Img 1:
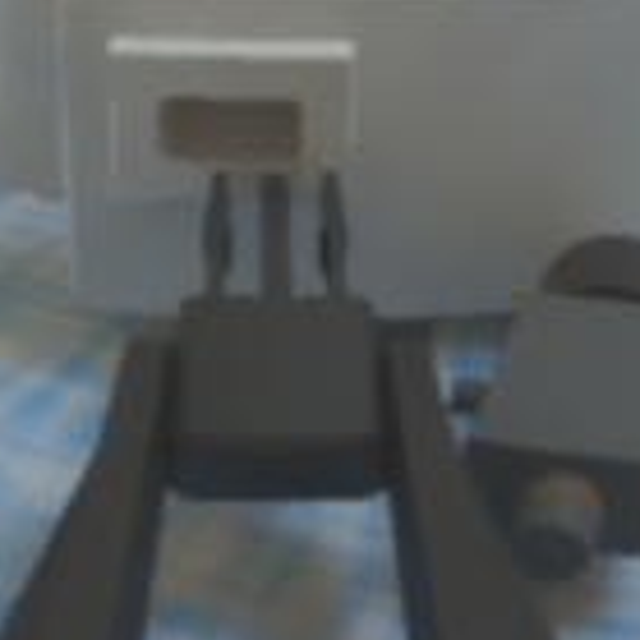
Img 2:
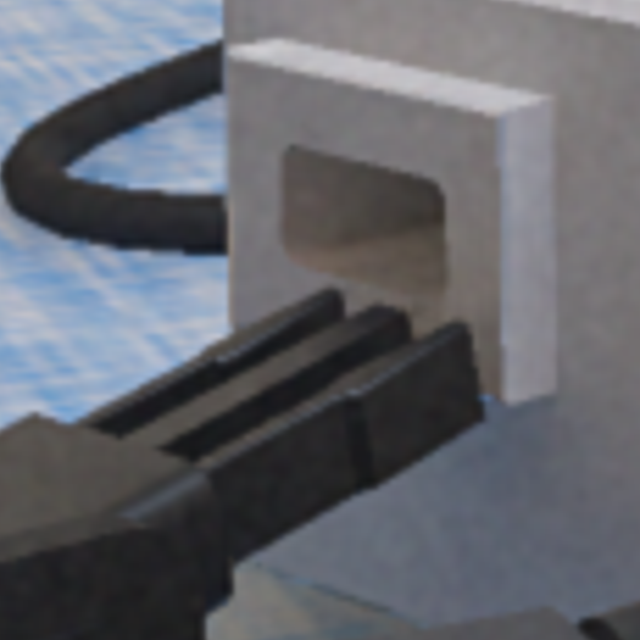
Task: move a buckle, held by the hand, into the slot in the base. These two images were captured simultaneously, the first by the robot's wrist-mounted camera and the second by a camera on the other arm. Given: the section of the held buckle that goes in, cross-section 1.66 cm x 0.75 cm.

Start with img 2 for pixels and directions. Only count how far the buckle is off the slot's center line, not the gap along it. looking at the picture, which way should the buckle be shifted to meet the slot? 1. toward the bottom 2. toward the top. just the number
2
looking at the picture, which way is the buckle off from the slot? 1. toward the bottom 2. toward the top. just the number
1
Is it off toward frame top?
No
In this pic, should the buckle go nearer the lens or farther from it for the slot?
Farther
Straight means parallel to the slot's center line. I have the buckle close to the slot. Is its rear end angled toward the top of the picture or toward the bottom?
Bottom
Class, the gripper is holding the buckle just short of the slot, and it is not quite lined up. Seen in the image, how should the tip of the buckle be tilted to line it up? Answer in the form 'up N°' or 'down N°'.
down 11°
